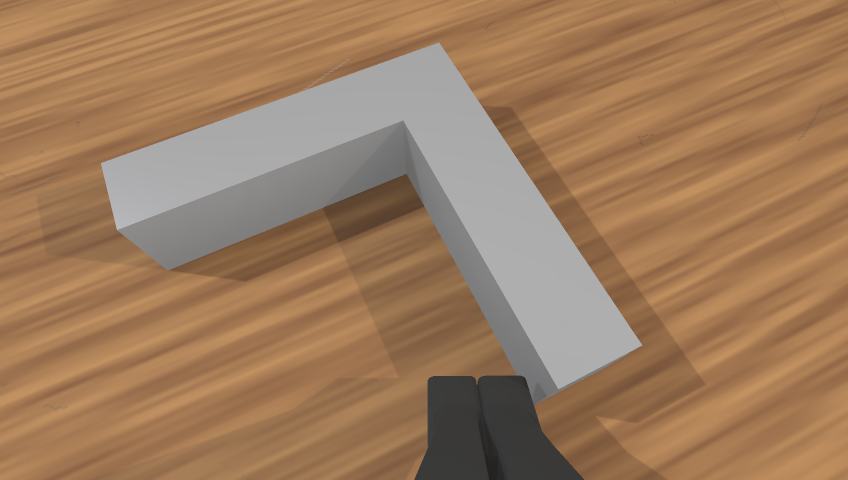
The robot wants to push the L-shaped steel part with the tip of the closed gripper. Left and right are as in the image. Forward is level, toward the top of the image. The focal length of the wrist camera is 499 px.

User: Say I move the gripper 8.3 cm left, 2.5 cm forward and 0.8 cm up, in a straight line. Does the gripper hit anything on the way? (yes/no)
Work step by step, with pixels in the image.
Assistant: Path of the gripper's tip: (475, 398) to (63, 263)
Height above the table: 1.2 cm to 2.0 cm
Nothing is in the way.
Answer: no

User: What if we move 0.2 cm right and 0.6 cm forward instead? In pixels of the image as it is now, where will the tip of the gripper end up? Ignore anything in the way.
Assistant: (486, 365)
